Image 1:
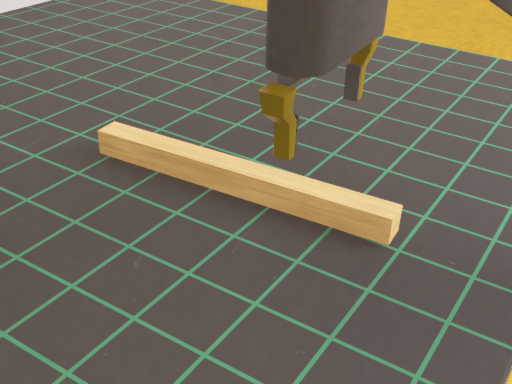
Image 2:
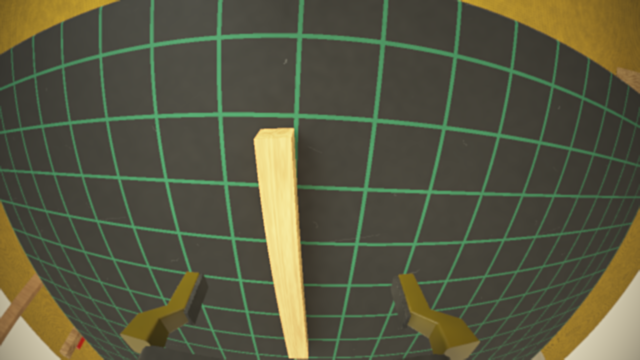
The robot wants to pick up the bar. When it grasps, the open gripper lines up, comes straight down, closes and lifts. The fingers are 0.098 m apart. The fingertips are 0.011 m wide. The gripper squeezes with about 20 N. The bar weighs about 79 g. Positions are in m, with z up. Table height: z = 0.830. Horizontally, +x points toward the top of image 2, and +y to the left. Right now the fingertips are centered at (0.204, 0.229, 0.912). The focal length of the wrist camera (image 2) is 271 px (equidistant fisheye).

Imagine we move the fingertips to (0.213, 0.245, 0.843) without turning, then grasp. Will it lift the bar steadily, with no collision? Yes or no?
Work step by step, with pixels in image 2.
Open fingertips: (213, 201) and (349, 201)
Their height above the table: 0.013 m
Way in: clear.
The fingers overlap it by 0.009 m from their tips.
Width at the pads: 0.022 m
Once gripped, the pads press on it head-on.
Weight: about 79 g
Center of mass: (289, 281), 0.085 m horizontally from the middle of where it's gripped
The pads can hold that.
Answer: Yes

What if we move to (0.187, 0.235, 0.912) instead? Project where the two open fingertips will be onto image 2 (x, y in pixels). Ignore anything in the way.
(205, 299) and (376, 302)

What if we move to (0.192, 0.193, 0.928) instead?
(271, 321) and (455, 309)

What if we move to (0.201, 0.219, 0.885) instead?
(235, 252) and (396, 251)

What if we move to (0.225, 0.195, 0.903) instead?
(265, 242) and (452, 236)

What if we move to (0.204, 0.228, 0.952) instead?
(185, 342) and (412, 346)

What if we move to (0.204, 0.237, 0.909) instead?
(194, 274) and (375, 278)

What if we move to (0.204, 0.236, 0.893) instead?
(204, 256) and (372, 258)
